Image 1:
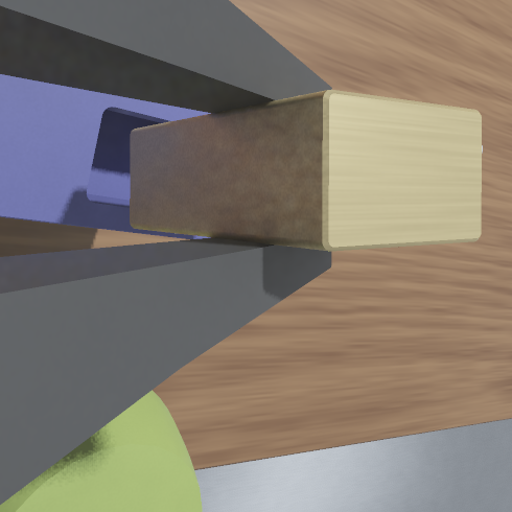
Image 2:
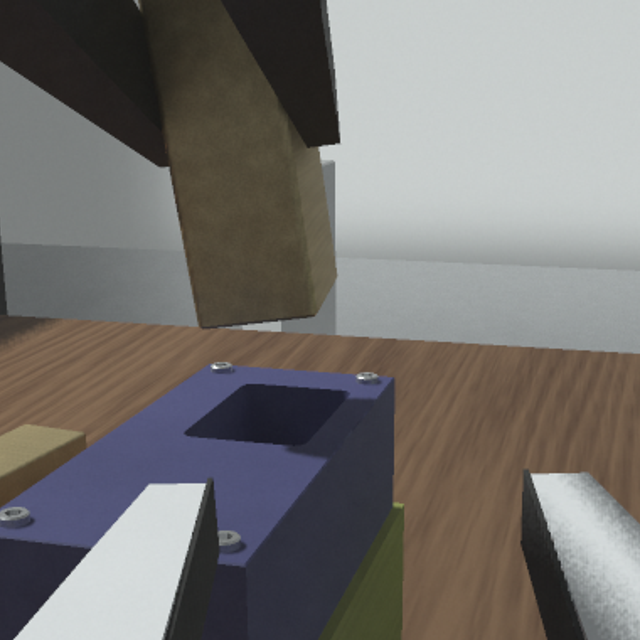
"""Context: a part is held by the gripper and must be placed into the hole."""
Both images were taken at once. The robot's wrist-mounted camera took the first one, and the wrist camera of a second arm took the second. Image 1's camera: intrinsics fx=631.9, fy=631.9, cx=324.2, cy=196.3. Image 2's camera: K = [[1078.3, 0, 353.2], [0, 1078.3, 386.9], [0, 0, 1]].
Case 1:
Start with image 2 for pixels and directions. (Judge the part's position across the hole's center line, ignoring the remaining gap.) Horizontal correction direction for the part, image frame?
left
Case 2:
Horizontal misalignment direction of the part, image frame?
right
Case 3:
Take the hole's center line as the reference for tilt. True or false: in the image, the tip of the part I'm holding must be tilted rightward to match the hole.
False
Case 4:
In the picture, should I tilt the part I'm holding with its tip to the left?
Yes
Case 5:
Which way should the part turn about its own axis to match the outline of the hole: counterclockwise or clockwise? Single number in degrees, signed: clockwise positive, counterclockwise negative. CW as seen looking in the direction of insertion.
9
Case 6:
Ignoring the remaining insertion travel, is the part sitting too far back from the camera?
No.
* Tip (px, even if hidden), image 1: [199, 180]
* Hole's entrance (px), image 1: [161, 166]
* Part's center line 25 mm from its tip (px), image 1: [252, 178]
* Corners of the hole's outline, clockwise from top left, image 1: [104, 104], [229, 135], [211, 219], [84, 201]
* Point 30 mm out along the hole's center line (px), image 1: [215, 179]
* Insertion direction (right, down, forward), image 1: [-0.63, -0.14, 0.76]
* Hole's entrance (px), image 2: [271, 412]
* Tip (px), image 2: [273, 302]
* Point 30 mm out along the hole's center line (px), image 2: [269, 273]
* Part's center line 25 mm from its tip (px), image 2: [253, 181]
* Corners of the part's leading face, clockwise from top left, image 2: [237, 290], [335, 279], [314, 317], [201, 329]
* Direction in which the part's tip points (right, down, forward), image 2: [0.14, 0.95, 0.29]
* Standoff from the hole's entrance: 24.1 mm
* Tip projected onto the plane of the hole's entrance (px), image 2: [275, 413]
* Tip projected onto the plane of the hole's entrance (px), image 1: [157, 169]
